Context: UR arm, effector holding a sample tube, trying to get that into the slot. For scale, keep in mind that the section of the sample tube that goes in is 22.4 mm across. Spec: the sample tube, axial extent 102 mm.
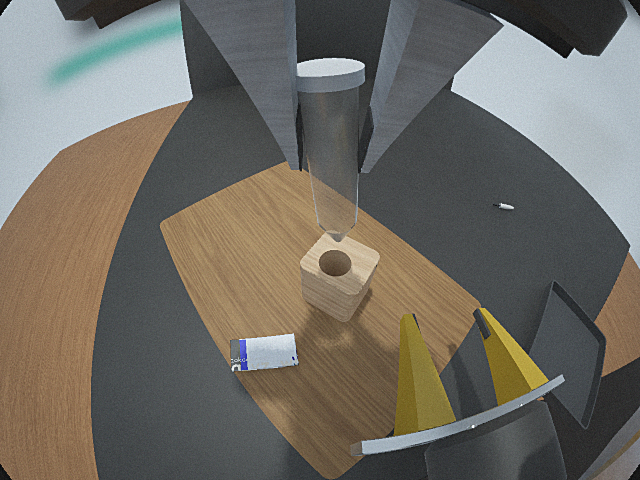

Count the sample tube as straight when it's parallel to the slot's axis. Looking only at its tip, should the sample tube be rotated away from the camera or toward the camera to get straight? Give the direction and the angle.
Toward the camera, 6.6°
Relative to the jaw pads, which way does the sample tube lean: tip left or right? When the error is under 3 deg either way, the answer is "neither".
right
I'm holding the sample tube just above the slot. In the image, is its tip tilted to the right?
Yes
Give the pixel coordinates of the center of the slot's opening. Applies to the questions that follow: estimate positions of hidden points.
[335, 262]
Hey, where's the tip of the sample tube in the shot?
[338, 238]
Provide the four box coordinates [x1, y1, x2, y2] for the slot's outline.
[318, 249, 351, 276]
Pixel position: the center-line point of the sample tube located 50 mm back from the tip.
[334, 176]
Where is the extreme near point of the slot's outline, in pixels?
[333, 276]
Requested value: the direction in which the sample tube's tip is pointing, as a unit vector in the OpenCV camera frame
[0.09, 0.58, 0.81]
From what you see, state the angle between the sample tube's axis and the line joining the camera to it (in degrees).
35.6 deg
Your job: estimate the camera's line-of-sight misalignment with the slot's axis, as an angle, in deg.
36.0 deg
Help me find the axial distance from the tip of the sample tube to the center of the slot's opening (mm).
25.7 mm
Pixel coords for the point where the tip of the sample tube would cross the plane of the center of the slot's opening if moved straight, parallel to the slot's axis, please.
[335, 262]
